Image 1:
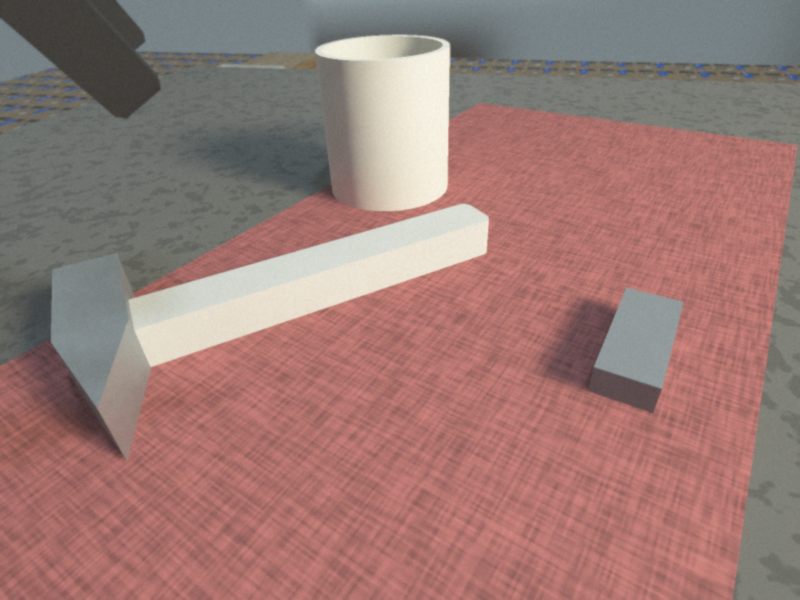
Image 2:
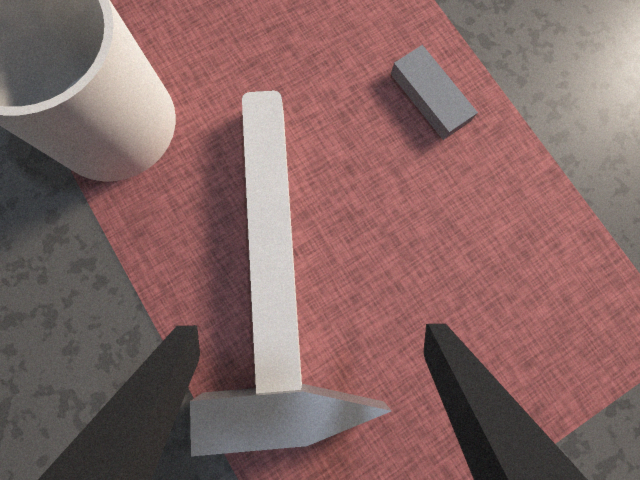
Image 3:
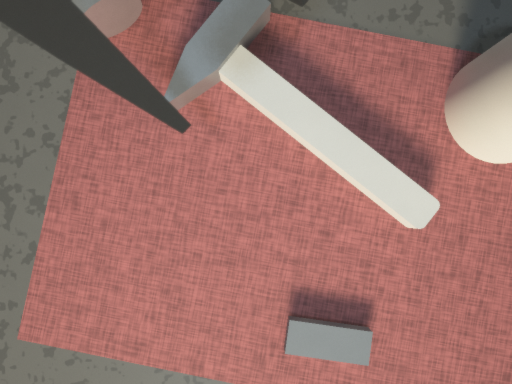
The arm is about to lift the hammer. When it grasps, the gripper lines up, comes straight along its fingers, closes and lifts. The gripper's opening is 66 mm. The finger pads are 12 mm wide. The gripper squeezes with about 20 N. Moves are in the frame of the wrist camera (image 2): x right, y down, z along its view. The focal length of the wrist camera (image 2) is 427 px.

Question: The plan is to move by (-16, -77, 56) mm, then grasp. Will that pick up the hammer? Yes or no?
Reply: No

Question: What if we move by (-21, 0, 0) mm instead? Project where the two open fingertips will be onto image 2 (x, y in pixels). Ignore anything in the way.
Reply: (125, 339) and (352, 338)

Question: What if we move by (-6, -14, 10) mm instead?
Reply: (187, 288) and (397, 286)

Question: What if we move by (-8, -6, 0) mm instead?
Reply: (169, 317) and (396, 316)

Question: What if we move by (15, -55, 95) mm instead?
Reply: (280, 188) and (409, 188)

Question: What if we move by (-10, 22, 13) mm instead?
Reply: (179, 399) and (384, 397)

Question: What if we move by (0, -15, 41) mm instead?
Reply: (228, 275) and (398, 274)

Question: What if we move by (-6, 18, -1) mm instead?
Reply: (176, 404) and (404, 402)

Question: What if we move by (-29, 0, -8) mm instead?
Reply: (85, 346) and (327, 344)
